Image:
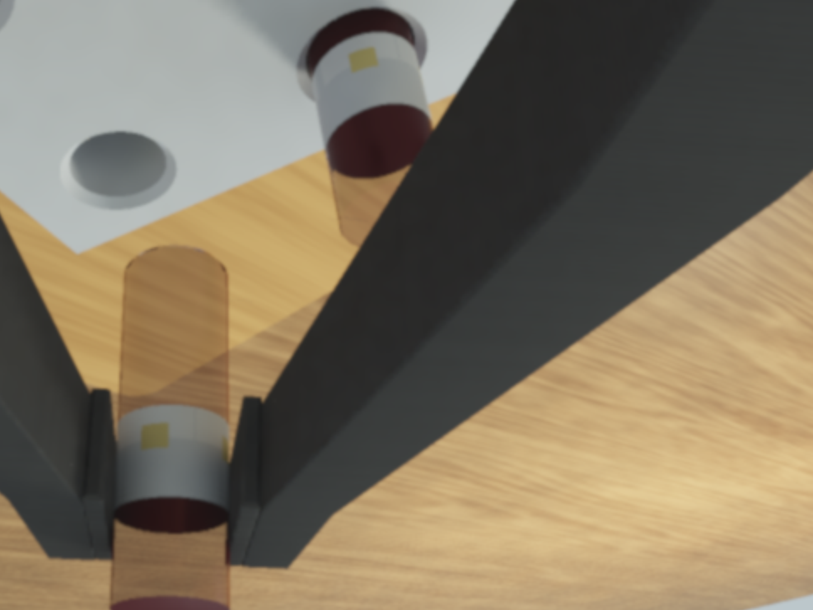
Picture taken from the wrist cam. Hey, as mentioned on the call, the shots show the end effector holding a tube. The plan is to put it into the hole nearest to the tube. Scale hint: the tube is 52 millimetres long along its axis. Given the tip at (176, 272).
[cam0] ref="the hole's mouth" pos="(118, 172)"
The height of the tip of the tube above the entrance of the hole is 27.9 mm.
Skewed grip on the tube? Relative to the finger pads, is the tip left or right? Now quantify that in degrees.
2 degrees left
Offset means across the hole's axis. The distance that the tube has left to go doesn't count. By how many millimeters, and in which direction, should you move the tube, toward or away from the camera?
10.0 mm away from the camera
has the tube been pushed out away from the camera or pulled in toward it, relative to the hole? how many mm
pulled in toward the camera, 10.0 mm
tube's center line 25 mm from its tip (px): (173, 422)
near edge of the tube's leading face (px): (174, 244)
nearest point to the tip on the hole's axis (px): (131, 311)
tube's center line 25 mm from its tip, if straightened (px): (192, 421)
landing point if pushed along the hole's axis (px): (160, 127)
